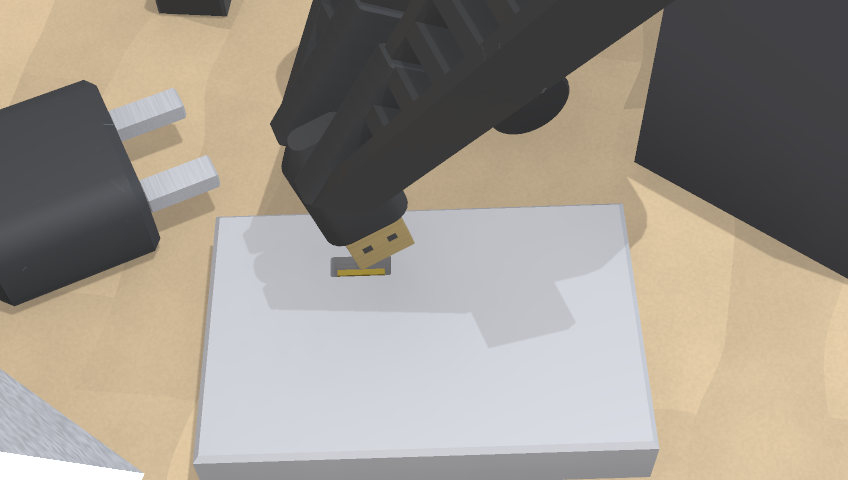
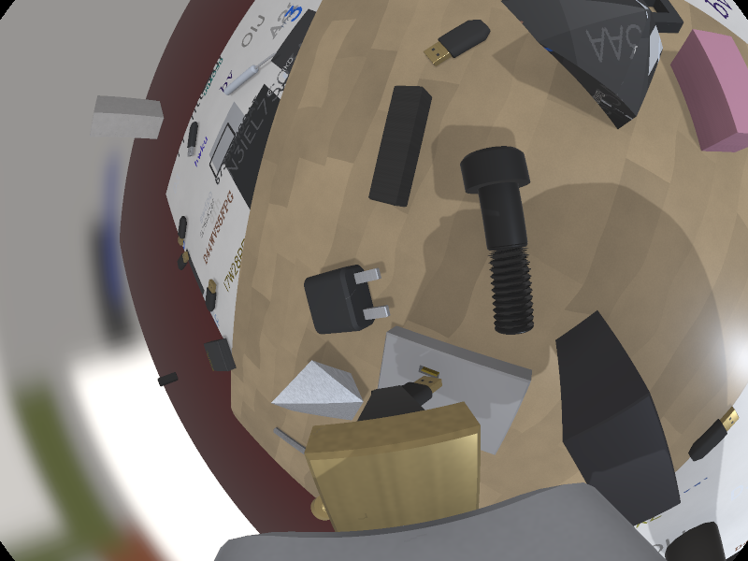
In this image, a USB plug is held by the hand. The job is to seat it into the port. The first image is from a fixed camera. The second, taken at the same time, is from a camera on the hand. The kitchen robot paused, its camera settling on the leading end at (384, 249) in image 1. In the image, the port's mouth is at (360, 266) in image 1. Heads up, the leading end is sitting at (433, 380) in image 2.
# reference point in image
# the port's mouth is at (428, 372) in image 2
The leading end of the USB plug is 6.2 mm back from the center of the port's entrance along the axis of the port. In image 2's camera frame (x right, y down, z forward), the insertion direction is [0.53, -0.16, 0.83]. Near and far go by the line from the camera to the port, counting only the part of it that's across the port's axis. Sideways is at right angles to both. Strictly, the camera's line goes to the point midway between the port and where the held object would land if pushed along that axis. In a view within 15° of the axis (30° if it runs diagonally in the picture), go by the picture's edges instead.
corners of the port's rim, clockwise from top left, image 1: (330, 257), (391, 255), (391, 275), (330, 277)
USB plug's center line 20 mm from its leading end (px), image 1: (353, 196)
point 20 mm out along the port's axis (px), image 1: (353, 207)
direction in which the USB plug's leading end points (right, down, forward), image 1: [0.26, 0.50, 0.83]
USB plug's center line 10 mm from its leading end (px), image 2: (421, 388)
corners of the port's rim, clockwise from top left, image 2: (419, 364), (439, 372), (437, 379), (418, 371)
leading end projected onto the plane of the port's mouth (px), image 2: (437, 375)
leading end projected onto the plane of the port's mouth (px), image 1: (386, 266)

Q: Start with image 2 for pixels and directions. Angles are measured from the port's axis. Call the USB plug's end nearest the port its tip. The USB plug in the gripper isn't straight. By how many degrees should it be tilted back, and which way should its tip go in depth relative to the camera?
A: 8°, tip away from the camera

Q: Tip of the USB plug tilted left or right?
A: Right

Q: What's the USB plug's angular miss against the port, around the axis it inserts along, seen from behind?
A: 20 degrees counterclockwise

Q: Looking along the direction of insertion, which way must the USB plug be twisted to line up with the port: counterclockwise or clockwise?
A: clockwise

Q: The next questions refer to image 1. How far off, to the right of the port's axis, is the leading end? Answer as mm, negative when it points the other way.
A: 5.1

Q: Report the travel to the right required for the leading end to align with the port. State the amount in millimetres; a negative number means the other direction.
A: -5.1
